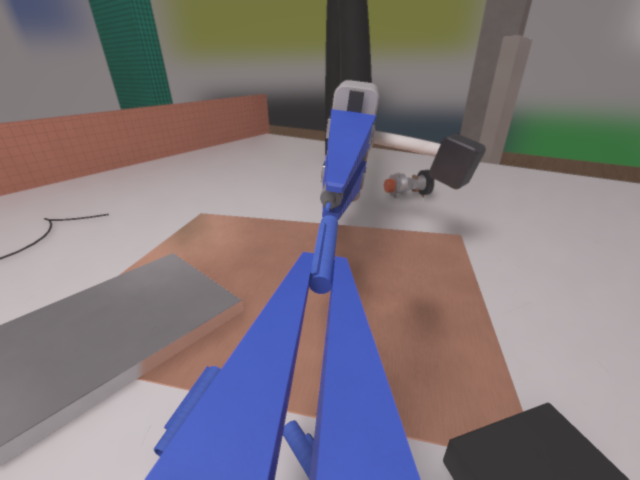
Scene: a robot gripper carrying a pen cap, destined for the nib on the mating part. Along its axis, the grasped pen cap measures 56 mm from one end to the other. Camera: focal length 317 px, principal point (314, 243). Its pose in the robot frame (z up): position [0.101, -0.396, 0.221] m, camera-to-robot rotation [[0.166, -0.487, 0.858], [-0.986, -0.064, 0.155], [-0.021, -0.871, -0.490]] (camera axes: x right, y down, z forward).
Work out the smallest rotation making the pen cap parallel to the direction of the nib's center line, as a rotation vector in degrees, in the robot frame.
[0, 3, -3]
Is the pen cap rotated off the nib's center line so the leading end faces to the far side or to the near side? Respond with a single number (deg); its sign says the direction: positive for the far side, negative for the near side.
-2
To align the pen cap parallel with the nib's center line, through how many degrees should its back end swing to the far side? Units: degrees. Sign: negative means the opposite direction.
-2
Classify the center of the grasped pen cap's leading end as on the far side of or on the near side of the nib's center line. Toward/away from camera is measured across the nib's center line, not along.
Far side
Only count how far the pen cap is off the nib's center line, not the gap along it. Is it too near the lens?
No
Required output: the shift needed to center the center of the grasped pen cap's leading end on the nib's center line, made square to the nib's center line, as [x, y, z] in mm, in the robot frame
[-0.1, 2.8, 2.9]
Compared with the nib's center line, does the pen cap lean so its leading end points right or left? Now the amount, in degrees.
Left, 4°
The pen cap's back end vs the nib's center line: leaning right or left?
Right
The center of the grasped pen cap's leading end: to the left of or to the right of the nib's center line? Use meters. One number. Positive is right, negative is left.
0.003
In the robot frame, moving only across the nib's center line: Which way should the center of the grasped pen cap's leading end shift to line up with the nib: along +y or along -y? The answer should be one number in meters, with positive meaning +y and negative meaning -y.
0.003
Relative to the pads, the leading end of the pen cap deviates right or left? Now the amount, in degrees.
0°
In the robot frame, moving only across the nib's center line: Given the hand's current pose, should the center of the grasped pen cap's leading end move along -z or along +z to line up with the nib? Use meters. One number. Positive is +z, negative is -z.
0.003
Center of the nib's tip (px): (327, 209)
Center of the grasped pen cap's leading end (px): (329, 222)
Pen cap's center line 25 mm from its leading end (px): (325, 246)
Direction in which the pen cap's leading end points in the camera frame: [0.11, -0.56, 0.82]
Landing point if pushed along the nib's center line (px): (331, 214)
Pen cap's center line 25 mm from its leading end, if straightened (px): (323, 244)
